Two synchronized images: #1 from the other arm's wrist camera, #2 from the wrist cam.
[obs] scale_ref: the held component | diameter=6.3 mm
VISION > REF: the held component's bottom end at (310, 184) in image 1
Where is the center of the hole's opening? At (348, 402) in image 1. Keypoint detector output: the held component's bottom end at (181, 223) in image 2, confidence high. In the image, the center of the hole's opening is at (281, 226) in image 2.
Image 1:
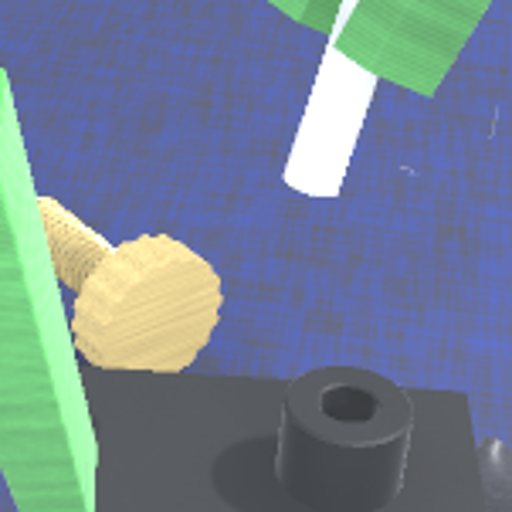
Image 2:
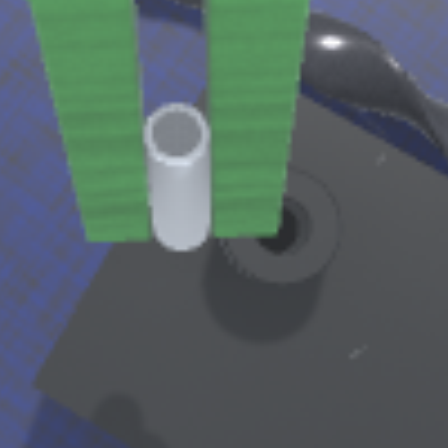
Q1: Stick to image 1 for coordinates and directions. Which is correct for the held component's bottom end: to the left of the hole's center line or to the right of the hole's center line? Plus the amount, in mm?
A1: 7.4 mm left
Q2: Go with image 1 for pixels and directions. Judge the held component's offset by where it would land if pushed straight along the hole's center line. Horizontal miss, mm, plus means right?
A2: -7.4 mm
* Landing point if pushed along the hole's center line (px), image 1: (291, 344)
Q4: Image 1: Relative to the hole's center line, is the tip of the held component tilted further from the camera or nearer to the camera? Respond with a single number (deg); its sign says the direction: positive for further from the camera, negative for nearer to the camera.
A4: -9
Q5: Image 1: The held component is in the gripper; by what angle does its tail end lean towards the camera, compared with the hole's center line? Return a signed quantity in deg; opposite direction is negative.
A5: -9
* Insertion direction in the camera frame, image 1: [-0.04, 0.82, 0.57]
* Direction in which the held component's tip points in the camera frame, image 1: [-0.27, 0.86, 0.44]
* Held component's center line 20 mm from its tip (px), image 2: (178, 168)
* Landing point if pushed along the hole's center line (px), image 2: (181, 226)
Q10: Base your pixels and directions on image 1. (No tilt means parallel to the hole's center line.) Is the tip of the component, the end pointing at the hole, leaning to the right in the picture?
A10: No
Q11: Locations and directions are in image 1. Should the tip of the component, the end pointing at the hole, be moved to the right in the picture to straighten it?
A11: Yes
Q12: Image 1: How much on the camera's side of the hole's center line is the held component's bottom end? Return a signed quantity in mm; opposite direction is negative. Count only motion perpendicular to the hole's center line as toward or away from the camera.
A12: -9.9
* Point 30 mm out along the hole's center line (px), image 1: (380, 177)
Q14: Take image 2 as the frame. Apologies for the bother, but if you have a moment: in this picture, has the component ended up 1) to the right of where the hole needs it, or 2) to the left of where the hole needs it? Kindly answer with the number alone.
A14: 2
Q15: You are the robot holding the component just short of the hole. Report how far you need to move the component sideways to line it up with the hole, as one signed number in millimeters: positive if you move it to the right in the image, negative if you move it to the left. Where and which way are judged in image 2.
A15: +12.4 mm
